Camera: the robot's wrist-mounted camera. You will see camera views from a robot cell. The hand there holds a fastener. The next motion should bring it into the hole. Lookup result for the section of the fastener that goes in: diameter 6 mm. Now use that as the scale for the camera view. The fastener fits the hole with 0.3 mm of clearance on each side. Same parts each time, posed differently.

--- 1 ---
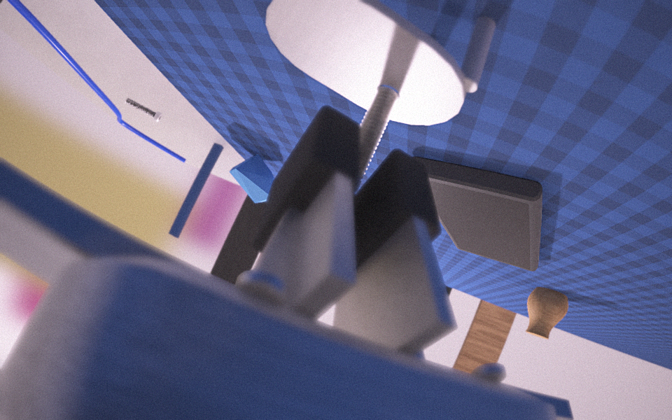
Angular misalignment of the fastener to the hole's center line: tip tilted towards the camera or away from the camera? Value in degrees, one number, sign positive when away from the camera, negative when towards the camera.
0

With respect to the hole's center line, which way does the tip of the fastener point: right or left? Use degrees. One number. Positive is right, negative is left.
0

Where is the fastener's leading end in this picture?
(388, 93)

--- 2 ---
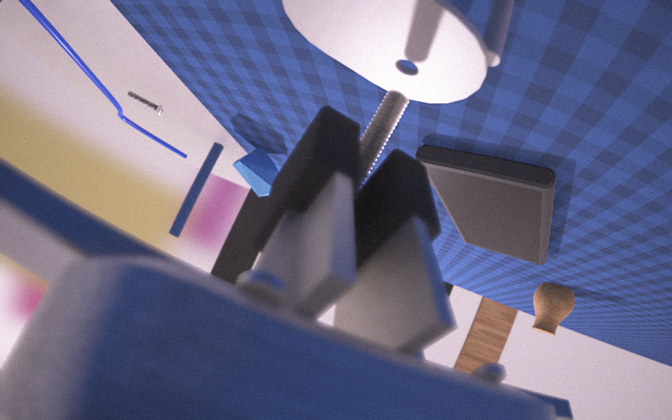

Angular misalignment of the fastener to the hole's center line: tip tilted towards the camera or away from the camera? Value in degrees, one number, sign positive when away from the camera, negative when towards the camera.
-4

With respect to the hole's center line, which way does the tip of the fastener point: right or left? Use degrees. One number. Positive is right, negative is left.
+5

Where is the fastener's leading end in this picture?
(398, 95)

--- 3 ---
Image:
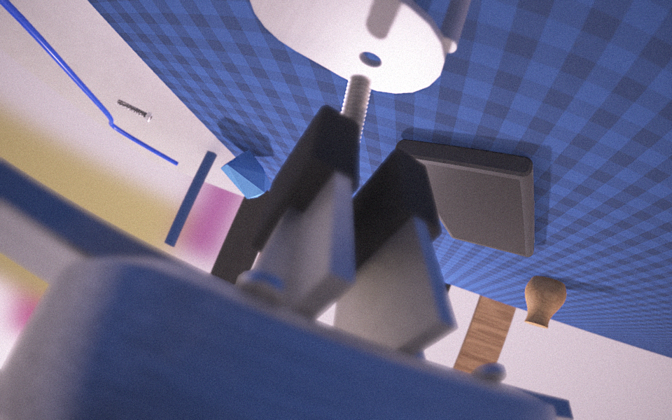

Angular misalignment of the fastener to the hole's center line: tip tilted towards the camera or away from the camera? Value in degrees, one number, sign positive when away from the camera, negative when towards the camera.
-2

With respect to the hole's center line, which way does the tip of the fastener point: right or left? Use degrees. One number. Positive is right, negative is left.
-11

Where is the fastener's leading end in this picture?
(360, 79)

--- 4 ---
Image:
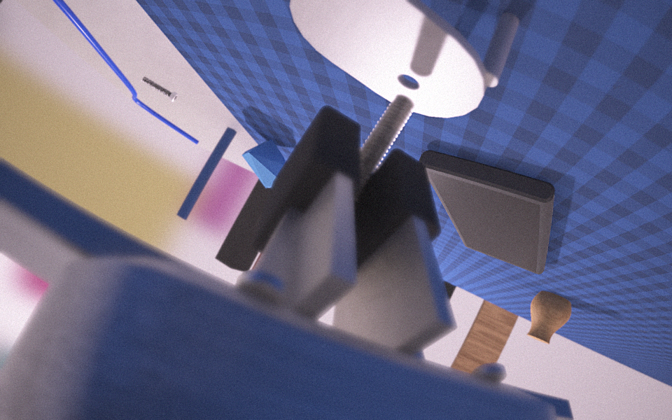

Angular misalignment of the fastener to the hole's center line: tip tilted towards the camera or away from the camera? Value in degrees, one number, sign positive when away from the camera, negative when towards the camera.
-2

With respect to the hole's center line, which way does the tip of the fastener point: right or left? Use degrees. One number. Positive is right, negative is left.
+5

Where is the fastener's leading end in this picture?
(405, 100)

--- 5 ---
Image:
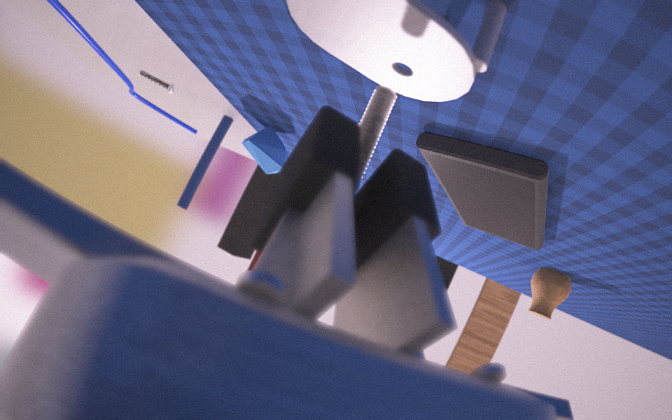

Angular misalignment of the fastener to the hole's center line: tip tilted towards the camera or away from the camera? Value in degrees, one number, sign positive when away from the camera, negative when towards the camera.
+4

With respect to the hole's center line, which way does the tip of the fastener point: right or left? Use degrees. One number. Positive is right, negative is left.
-2

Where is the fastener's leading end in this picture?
(386, 92)

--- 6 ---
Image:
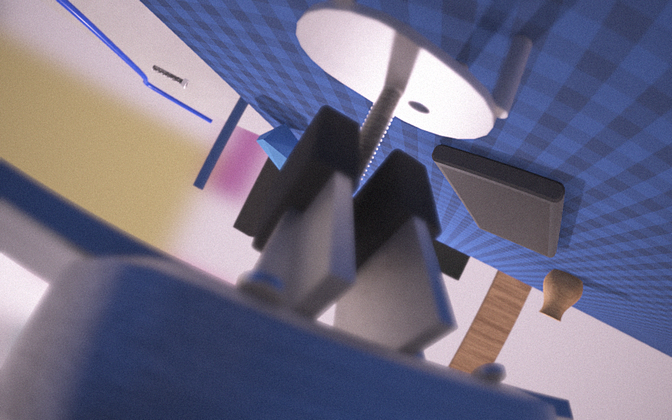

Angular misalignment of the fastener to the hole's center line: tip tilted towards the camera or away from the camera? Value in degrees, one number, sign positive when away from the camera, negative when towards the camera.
0

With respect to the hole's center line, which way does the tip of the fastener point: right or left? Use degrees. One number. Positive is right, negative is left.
0

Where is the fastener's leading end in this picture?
(393, 90)

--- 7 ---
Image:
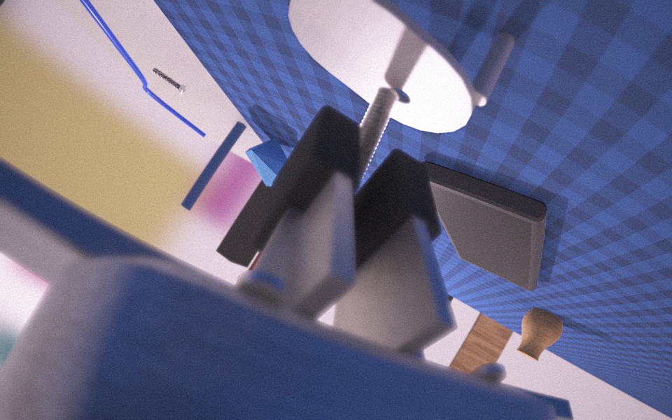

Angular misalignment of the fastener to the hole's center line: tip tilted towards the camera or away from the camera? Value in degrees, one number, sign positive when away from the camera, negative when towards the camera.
+2

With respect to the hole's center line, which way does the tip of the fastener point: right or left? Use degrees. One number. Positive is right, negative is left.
-8

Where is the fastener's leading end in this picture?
(388, 93)

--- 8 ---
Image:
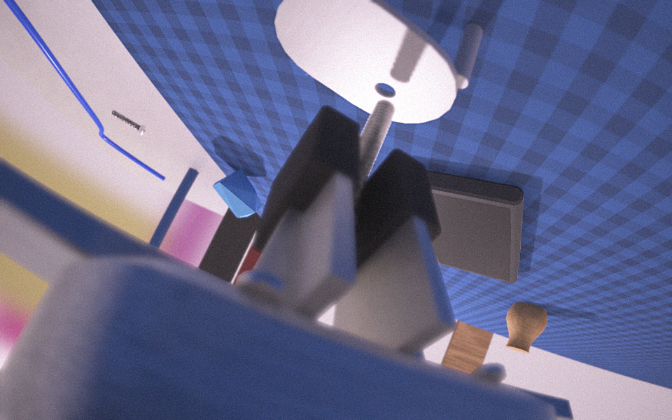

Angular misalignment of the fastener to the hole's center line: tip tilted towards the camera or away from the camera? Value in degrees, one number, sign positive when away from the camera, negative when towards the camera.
+9

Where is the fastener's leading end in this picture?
(386, 106)
